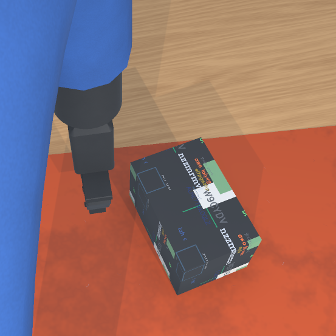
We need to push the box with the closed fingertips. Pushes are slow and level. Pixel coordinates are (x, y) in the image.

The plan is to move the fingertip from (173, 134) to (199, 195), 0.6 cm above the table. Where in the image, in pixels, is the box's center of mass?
(189, 215)

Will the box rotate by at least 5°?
Yes.
